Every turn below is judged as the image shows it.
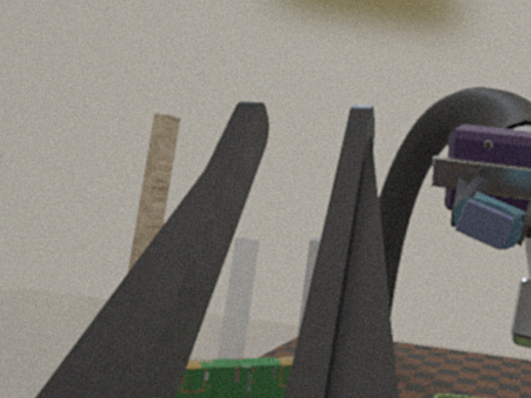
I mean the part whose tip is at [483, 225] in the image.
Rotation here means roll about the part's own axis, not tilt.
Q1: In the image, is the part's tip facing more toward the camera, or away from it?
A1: Toward
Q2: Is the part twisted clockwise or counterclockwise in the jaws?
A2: Clockwise
